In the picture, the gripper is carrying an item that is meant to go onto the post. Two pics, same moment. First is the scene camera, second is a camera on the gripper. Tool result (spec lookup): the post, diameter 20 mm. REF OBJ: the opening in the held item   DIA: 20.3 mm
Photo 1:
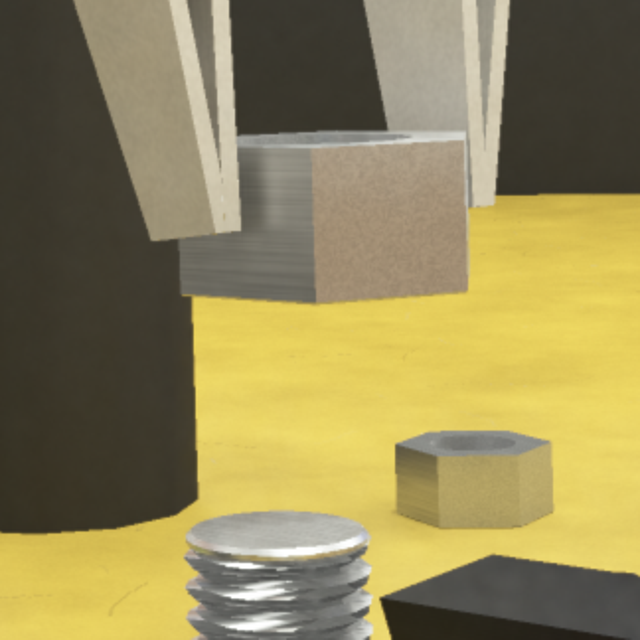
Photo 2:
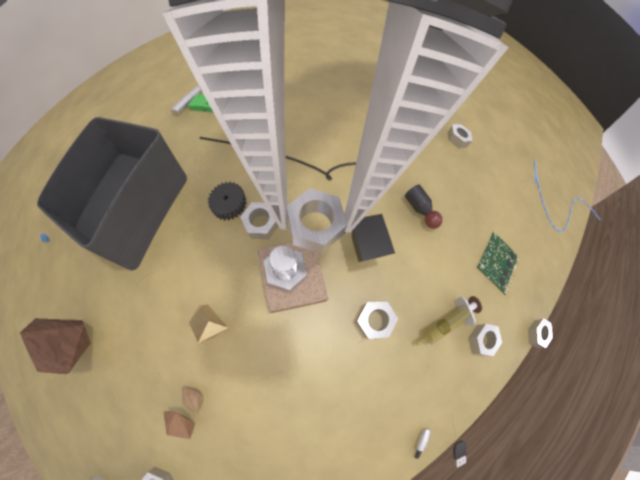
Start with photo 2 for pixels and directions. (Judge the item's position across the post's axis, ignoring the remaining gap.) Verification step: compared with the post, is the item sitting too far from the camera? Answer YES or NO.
YES
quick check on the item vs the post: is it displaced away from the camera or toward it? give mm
away from the camera, 13.4 mm
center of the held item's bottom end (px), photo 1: (328, 285)
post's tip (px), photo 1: (276, 529)
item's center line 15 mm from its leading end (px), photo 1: (324, 156)
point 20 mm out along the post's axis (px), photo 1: (270, 340)
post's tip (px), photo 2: (282, 258)
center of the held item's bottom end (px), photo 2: (315, 226)
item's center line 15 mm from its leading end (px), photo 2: (316, 216)
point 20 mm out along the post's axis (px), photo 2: (280, 249)
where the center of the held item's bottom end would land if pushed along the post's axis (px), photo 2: (313, 238)
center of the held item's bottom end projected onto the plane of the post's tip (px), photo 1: (334, 479)
